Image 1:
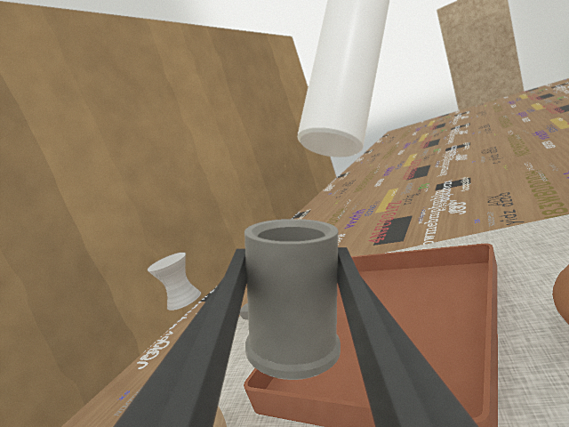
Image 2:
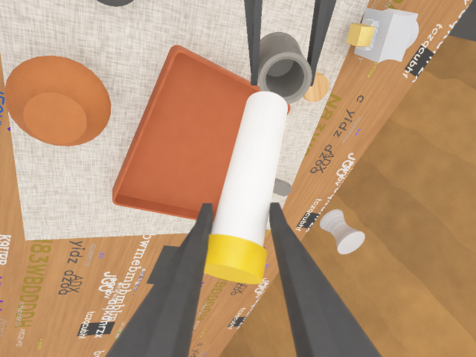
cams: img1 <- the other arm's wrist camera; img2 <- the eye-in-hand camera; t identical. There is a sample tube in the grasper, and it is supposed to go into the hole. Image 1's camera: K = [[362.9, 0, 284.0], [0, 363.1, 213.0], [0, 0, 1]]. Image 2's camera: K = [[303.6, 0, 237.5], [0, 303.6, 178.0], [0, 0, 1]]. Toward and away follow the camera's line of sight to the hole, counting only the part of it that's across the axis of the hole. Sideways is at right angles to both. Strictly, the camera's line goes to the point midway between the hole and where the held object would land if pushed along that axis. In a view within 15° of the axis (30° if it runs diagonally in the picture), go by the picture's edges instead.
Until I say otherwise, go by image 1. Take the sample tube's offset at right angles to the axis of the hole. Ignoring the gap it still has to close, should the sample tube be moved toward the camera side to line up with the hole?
Yes
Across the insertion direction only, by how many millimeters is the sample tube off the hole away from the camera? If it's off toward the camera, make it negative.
+5 mm
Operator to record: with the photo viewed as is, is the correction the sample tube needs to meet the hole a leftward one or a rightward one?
Leftward
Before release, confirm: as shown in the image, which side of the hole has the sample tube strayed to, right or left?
Right
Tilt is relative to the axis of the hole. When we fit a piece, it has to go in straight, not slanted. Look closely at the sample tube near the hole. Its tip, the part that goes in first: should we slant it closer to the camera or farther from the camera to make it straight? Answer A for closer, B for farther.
B
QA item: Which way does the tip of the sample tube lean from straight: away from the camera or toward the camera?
The tip leans 24° toward the camera.
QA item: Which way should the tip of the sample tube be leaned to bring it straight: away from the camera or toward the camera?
The tip should be leaned 24° away from the camera.
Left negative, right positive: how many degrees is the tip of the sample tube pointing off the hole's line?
-11°
